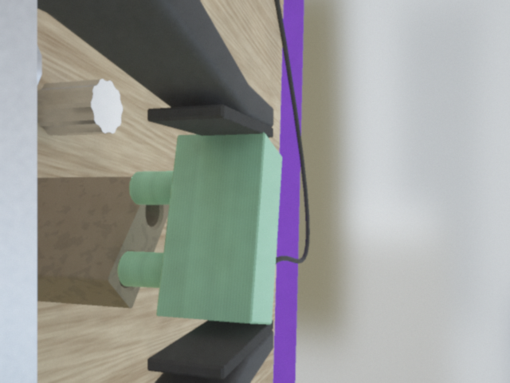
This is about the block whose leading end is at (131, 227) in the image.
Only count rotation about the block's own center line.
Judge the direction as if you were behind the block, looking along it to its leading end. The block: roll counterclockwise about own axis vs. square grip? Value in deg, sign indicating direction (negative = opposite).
-15.0
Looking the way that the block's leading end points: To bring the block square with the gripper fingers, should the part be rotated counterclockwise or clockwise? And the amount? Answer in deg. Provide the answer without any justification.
counterclockwise, 15.0 degrees
